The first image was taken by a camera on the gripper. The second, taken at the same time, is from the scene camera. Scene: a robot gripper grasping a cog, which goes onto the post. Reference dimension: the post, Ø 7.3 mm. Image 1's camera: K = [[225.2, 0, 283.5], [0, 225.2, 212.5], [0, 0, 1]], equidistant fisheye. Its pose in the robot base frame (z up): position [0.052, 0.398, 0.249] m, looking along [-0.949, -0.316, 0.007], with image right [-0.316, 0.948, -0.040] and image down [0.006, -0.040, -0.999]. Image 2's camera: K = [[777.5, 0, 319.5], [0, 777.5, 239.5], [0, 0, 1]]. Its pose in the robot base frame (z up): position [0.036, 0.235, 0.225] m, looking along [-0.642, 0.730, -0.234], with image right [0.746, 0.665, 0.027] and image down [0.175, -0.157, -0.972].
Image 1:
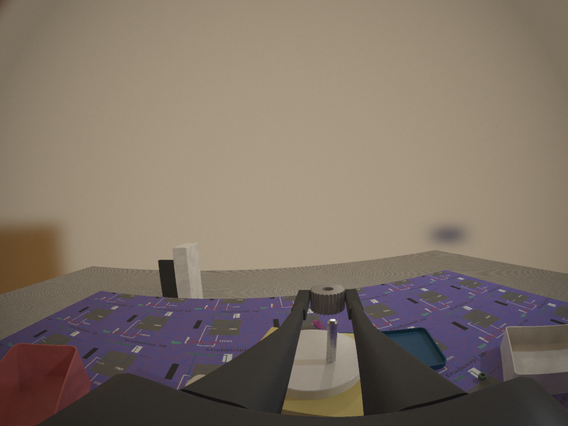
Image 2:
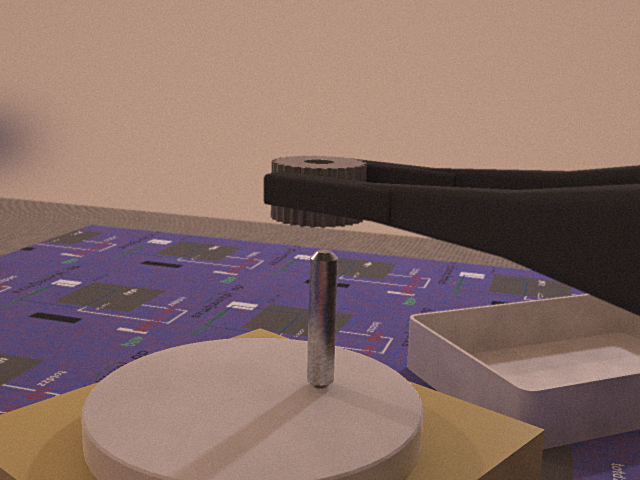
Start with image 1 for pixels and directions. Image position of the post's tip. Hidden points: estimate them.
[332, 320]
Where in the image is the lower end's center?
[327, 308]
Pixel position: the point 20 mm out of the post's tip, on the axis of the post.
[333, 293]
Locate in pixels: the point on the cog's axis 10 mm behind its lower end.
[327, 294]
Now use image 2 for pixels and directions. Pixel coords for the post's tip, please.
[324, 251]
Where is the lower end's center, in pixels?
[317, 217]
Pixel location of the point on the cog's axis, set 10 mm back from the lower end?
[318, 178]
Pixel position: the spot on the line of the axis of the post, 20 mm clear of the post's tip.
[326, 174]
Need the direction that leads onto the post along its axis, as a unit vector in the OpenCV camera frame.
[-0.03, 0.97, 0.23]
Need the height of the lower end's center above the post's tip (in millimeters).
9.5 mm
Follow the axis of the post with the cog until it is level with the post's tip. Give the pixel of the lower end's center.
[316, 254]
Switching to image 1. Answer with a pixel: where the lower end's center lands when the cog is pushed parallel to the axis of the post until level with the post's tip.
[327, 320]
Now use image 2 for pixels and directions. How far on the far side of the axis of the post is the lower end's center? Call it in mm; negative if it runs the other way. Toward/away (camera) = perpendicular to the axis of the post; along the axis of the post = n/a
-3.0
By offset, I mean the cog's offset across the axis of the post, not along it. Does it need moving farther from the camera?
Yes.
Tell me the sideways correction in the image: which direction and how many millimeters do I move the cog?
Right, 1.9 mm
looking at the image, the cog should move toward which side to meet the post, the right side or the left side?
the right side
